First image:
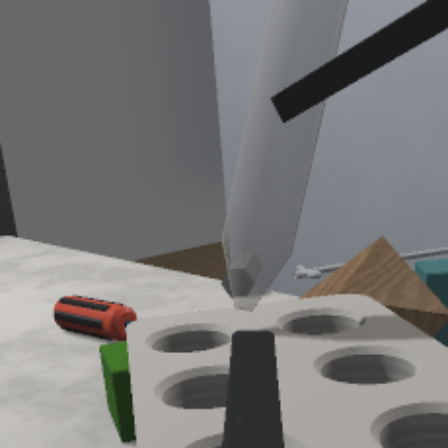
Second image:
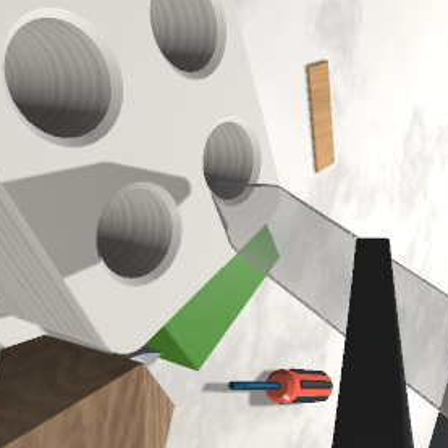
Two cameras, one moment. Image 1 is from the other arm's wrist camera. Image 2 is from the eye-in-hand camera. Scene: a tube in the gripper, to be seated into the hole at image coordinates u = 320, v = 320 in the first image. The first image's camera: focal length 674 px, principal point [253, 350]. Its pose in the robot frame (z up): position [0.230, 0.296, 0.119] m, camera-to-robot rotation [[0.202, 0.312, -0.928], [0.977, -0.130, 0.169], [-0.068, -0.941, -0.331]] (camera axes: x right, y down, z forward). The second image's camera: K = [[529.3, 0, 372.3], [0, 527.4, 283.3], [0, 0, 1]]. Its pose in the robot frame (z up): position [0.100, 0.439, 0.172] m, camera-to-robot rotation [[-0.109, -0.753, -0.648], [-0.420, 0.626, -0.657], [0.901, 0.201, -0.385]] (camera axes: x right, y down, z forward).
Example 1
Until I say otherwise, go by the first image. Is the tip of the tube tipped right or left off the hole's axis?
Left
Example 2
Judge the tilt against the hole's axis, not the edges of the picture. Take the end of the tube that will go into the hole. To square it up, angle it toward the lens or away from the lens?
Away from the lens
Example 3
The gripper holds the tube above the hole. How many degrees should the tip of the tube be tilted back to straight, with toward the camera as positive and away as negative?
-13.5°
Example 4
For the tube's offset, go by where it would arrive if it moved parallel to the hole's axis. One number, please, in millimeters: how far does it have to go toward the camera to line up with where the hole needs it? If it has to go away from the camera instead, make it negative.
-6 mm
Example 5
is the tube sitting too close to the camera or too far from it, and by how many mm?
too close to the camera, 6 mm
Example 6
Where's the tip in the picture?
[243, 309]
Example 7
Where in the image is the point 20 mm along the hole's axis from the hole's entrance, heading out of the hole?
[318, 262]
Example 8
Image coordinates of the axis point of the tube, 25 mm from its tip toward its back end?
[259, 233]
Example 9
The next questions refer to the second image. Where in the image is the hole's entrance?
[142, 234]
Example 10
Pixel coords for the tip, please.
[218, 190]
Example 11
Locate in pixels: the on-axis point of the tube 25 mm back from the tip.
[269, 226]
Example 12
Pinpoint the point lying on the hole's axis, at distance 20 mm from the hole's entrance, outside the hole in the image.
[196, 247]
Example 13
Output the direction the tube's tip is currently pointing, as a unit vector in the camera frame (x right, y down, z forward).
[-0.73, -0.50, 0.47]
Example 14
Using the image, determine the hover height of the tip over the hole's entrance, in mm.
7 mm
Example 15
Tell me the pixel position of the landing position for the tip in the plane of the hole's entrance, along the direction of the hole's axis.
[200, 187]
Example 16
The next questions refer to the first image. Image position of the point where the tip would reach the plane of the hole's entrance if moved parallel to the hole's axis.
[244, 330]
